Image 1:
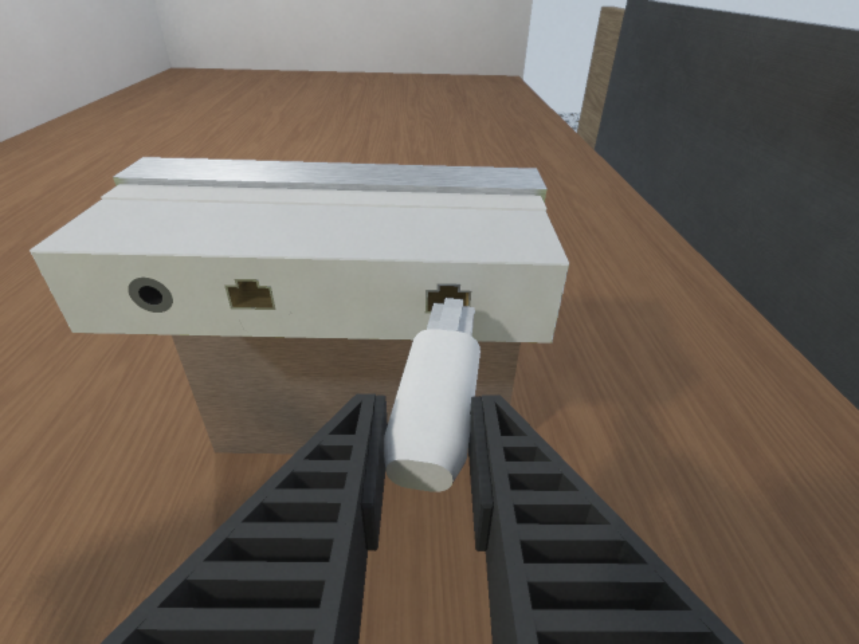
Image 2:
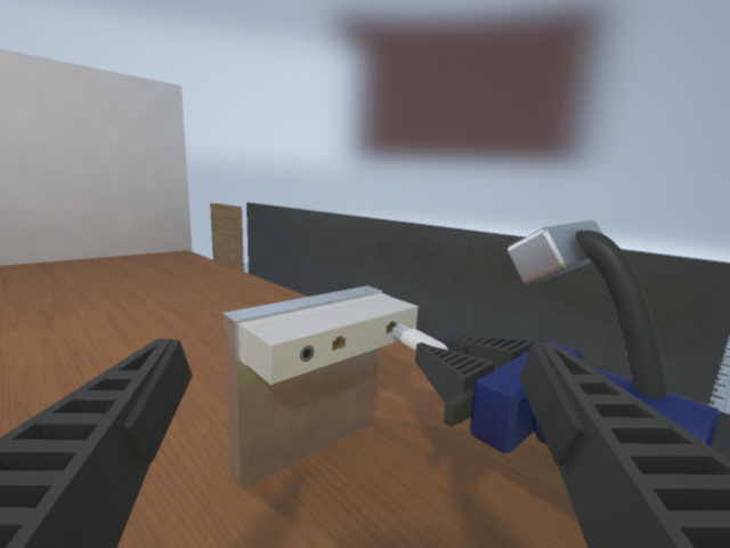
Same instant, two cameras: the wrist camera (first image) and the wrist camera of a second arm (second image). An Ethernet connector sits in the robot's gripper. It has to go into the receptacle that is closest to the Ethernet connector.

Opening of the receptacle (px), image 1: [447, 302]
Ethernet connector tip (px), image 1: [453, 314]
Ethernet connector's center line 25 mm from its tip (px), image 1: [441, 373]
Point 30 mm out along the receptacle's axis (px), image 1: [450, 370]
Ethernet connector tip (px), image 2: [398, 329]
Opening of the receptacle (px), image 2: [391, 328]
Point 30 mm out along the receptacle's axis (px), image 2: [418, 339]
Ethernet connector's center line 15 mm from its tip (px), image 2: [409, 336]
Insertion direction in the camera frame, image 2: [-0.66, -0.21, 0.72]
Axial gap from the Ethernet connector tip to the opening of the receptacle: 6 mm
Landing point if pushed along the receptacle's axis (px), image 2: [392, 327]
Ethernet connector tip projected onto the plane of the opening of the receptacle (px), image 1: [453, 302]

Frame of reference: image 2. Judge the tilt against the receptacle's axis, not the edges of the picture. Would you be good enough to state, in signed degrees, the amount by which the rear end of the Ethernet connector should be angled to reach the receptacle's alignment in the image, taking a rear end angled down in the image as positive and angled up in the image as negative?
-5°

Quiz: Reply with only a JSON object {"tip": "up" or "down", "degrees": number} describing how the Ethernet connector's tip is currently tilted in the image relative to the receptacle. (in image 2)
{"tip": "up", "degrees": 5}

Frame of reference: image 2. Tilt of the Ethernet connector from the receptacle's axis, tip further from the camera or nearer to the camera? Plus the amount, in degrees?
8° further

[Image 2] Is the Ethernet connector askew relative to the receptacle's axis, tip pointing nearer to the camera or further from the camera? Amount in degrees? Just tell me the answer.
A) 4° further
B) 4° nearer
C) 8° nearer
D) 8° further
D

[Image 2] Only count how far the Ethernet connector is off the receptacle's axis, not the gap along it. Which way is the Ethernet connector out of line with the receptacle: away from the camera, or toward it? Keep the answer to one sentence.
It is out of line away from the camera.

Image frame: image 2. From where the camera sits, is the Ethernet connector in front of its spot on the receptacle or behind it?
behind

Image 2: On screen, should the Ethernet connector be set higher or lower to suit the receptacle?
lower

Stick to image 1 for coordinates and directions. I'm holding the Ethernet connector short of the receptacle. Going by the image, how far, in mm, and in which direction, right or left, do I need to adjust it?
2 mm, left

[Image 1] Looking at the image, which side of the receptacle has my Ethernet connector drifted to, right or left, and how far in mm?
Right, 2 mm
